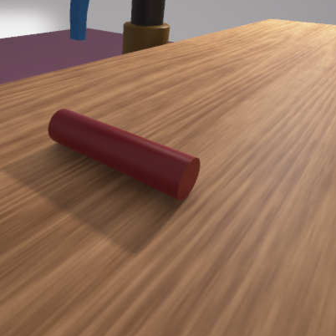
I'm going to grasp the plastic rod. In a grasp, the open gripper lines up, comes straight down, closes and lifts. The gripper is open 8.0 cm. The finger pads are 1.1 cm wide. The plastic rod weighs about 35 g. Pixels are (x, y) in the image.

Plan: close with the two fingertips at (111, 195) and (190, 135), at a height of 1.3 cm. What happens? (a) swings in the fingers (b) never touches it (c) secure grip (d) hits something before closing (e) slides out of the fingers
c
